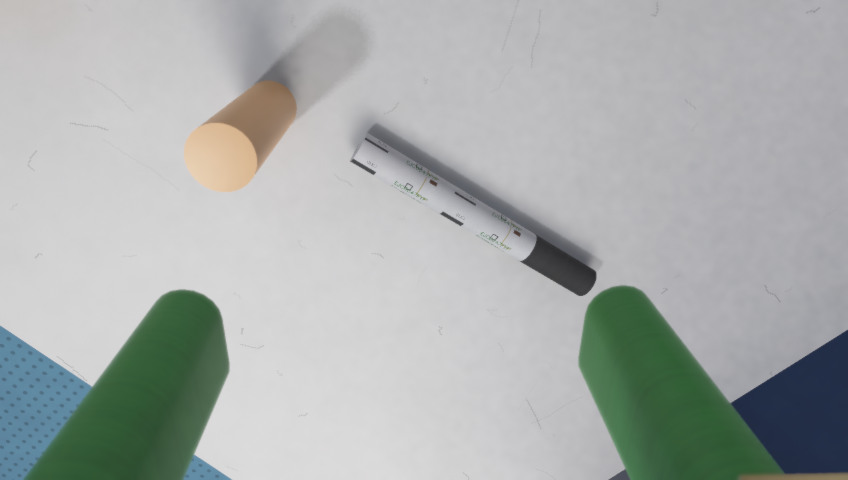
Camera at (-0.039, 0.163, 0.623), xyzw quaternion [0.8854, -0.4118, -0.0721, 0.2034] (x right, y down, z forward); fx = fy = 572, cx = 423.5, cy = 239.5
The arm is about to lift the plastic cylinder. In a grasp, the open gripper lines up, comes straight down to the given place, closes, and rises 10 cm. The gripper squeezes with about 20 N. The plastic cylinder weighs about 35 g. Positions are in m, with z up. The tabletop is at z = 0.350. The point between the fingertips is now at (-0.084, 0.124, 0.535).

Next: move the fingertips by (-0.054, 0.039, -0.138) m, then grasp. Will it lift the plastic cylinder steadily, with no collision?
No.

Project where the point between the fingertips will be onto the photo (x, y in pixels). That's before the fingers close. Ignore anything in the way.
(245, 179)

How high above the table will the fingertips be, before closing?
0.048 m

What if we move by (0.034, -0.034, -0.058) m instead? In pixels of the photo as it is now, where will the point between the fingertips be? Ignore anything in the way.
(580, 202)

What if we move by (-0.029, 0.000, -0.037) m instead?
(332, 328)

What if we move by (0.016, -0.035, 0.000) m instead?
(599, 379)

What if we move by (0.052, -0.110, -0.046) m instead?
(814, 331)

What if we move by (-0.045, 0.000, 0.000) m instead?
(266, 479)

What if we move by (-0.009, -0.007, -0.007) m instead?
(404, 366)

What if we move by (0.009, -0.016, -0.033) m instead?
(481, 268)
